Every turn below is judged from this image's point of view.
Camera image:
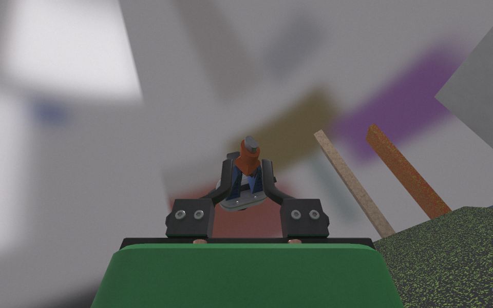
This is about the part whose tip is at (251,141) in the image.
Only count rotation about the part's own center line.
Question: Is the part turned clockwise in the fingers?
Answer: no
